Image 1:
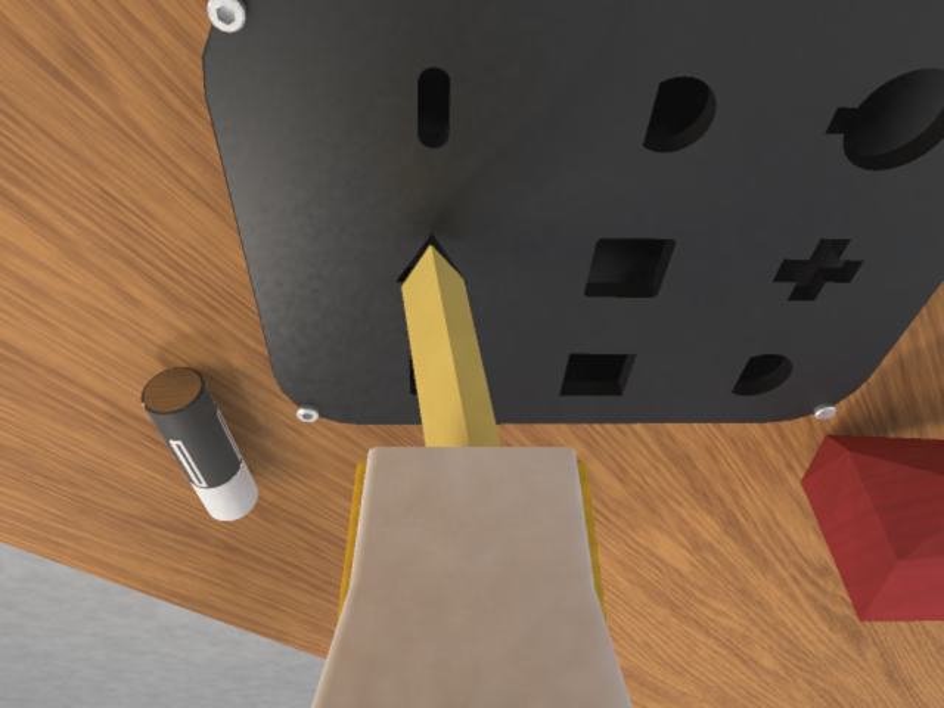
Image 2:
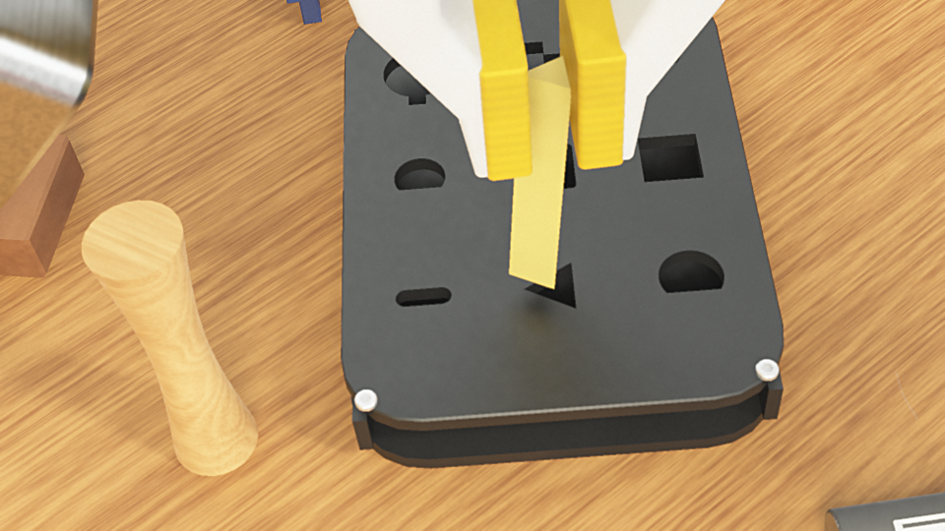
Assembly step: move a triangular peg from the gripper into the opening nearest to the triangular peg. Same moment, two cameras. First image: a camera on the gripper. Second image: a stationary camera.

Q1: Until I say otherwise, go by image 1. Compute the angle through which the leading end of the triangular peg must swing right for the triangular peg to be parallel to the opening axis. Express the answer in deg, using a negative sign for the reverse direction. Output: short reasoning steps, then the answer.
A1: Leading end at (432, 270)
30 mm back along its center line: (462, 432)
If it were straight, that would be at (434, 422)
The difference has a component of 28.8 px right
At about 7.45 px/mm, that's 28.8 / 7.45 = 3.9 mm
Its back end leans asin(3.9 / 30) = 7° that way, so its leading end points left
Answer: 7
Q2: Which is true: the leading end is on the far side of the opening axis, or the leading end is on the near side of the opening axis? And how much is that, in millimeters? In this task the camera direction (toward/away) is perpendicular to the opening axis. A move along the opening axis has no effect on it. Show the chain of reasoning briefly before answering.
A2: Image 1: leading end at (432, 270), opening at (431, 267)
Image 2: leading end at (536, 272), opening at (557, 286)
Let g be the gap along the axis, d the offset away from image 1's camera, and s the offset to the right in image 1
s ≈ 0.1 mm
In image 1 it looks 0.6 mm out along the axis: 0.66 g + 0.75 d = 0.6
In image 2 it looks -4.2 mm across the axis (right is positive): 1.0 d - 0.08 s = -4.2
Solving: g = 5.7 mm, d = -4.2 mm
Answer: near side, 4.2 mm
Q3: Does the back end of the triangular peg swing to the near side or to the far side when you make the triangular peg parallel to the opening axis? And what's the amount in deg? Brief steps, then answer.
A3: If it were straight, the triangular peg would be seen about 42° from end-on
It's seen about 48° from end-on
Its back end leans 48 - 42 = 6° to the far side, so its leading end points to the near side
Answer: near side, 6 deg
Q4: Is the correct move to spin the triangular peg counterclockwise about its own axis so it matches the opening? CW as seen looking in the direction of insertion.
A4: no
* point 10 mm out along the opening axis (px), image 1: (431, 308)
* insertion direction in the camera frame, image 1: [-0.05, -0.75, 0.66]
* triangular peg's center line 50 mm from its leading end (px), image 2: (550, 85)
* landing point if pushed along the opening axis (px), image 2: (537, 288)
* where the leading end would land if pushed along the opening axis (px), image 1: (431, 247)
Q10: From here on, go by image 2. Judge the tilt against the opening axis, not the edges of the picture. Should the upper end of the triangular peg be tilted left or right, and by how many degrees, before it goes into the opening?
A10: Left, 5 degrees
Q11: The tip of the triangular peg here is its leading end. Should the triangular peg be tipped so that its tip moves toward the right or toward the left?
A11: Its tip should move toward the right.
